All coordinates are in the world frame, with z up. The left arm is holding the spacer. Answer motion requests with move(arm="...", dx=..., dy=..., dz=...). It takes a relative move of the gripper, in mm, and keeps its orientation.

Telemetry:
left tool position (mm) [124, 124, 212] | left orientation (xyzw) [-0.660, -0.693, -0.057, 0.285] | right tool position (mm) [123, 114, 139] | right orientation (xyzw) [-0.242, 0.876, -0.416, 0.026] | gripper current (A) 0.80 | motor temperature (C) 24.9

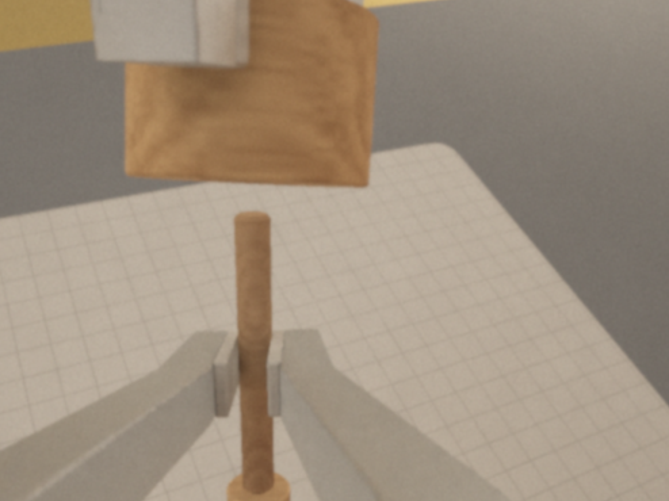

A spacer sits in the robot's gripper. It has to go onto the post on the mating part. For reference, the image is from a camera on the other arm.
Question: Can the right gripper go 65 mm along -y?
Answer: move(arm="right", dx=0, dy=-65, dz=0)
